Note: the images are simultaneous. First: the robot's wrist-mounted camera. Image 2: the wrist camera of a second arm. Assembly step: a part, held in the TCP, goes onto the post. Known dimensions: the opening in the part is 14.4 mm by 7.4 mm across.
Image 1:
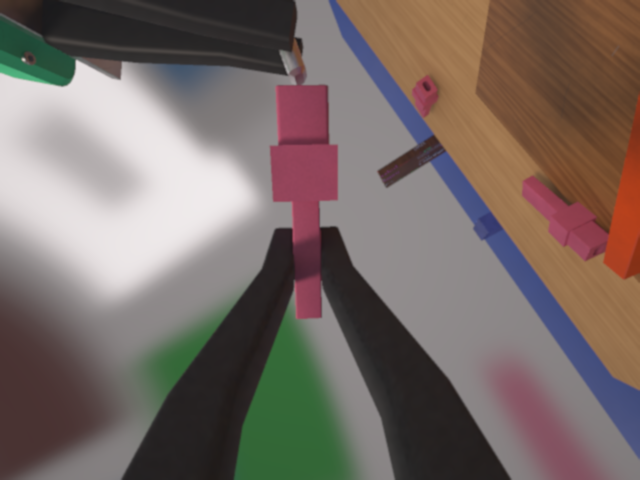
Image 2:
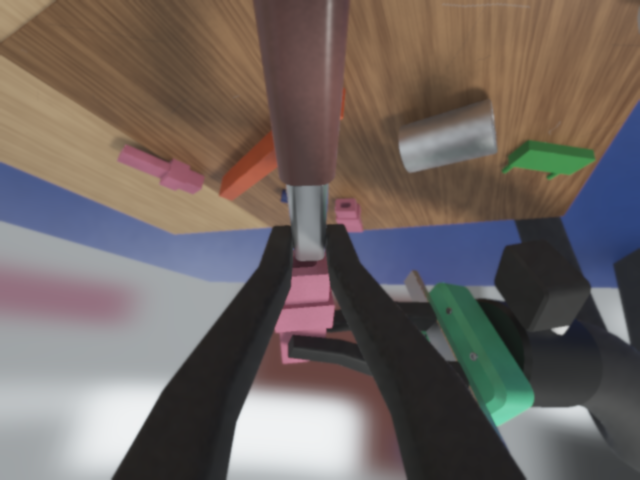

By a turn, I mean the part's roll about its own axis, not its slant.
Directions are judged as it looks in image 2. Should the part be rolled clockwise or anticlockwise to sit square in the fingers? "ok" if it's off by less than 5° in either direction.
ok
